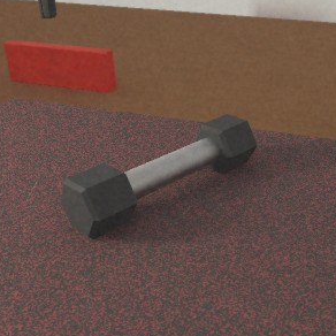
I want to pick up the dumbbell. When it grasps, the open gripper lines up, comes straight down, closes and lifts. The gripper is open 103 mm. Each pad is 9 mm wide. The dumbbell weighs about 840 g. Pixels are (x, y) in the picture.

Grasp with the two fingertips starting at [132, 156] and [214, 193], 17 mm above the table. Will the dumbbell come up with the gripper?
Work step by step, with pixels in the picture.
Way in: clear.
The fingers overlap it by 17 mm from their tips.
Width at the pads: 23 mm
Once gripped, the pads press on it head-on.
Weight: about 840 g
Center of mass: [168, 169], 1 mm horizontally from the middle of where it's gripped
The pads can hold that.
Answer: Yes
